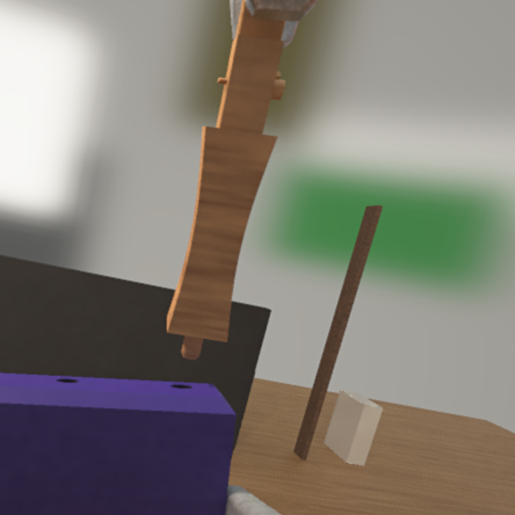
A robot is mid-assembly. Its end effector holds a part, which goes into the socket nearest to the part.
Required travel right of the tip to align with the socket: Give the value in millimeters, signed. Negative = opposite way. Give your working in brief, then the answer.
Tip at [189, 357], socket at [181, 386]
Gap along the axis ≈ 4.1 mm
Pushed straight in, it lands at [187, 377]
Its miss has a component of 5.6 px right
Scale that way ≈ 5.34 px/mm
Offset = 5.6 / 5.34 = 1.0 mm
Final answer: -1.0
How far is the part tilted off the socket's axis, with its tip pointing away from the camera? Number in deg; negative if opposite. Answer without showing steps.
12
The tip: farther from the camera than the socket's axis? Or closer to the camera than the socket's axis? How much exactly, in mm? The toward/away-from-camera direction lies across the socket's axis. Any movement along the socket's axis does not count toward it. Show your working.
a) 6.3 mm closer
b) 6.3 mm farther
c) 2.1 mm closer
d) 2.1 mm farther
Tip at [189, 357], socket at [181, 386]
Gap along the axis ≈ 4.1 mm
Pushed straight in, it lands at [187, 377]
Its miss has a component of 9.2 px farther from the camera
Scale that way ≈ 1.45 px/mm
Offset = 9.2 / 1.45 = 6.3 mm
Final answer: b
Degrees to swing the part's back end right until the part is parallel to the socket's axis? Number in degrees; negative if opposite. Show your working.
Tip at [189, 357]
50 mm back along its center line: [252, 63]
If it were straight, that would be at [214, 76]
The difference has a component of 34.1 px right
At about 6.31 px/mm, that's 34.1 / 6.31 = 5.4 mm
Its back end leans asin(5.4 / 50) = 6° that way, so its tip points left
Final answer: -6
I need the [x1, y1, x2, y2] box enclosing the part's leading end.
[182, 355, 196, 359]
